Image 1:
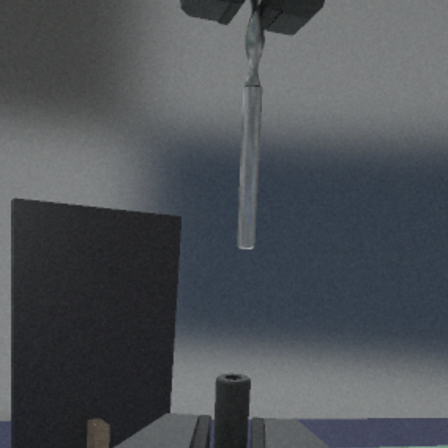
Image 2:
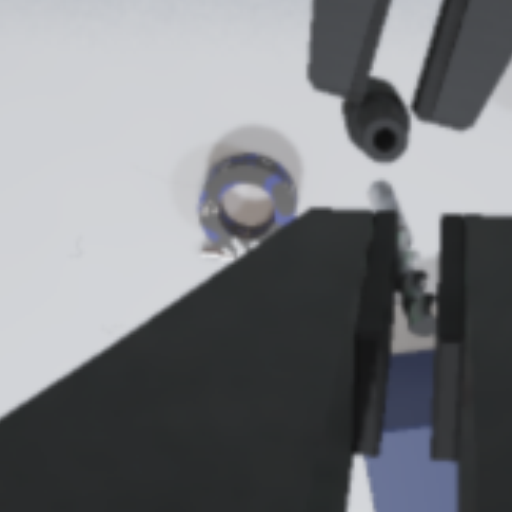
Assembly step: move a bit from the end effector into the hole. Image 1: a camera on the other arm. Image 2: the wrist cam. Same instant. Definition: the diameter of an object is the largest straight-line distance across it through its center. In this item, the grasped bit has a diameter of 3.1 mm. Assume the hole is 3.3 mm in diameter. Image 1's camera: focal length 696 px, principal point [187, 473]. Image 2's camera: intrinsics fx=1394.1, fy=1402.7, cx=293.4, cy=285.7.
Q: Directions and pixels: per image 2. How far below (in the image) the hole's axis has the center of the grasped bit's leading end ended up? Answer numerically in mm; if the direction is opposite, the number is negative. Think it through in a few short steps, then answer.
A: Leading end at [380, 192], hole at [384, 140]
Gap along the axis ≈ 22.5 mm
Pushed straight in, it lands at [370, 160]
Its miss has a component of 20.2 px down in the image
Scale that way ≈ 7.54 px/mm
Offset = 20.2 / 7.54 = 2.7 mm
So: 2.7
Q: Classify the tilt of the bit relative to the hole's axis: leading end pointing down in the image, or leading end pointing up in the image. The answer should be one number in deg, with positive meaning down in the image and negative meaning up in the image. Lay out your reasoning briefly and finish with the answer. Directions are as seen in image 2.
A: Leading end at [380, 192]
50 mm back along its center line: [421, 308]
If it were straight, that would be at [415, 308]
The difference has a component of 0.1 px down in the image
At about 11.77 px/mm, that's 0.1 / 11.77 = 0.0 mm
Its tail end leans asin(0.0 / 50) = 0° that way
So: 0
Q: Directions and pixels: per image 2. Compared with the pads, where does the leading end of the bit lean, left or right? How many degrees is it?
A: Left, 7°
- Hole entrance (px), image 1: [233, 377]
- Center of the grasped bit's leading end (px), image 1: [245, 248]
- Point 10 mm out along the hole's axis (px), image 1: [236, 322]
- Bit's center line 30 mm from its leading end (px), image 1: [254, 50]
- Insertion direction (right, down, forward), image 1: [-0.02, 0.92, 0.39]
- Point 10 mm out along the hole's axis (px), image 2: [389, 152]
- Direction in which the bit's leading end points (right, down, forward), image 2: [-0.01, -0.25, 0.97]
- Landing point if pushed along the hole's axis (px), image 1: [239, 373]
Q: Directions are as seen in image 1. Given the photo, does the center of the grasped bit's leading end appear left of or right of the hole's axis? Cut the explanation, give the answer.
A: Right
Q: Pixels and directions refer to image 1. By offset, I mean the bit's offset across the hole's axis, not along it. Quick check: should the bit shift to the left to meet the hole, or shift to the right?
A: It should shift to the left.
